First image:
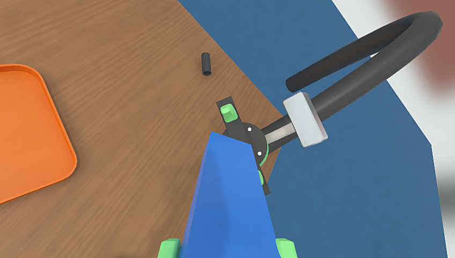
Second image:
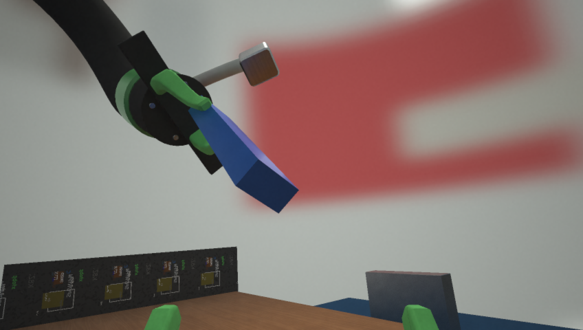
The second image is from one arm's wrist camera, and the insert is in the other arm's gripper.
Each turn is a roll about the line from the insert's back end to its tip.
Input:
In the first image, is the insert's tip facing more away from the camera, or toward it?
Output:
Away
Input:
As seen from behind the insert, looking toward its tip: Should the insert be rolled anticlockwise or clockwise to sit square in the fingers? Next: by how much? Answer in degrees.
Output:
Anticlockwise, 20°
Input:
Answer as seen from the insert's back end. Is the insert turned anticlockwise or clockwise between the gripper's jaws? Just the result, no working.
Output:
Clockwise
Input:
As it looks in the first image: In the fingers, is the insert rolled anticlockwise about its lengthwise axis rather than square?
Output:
No
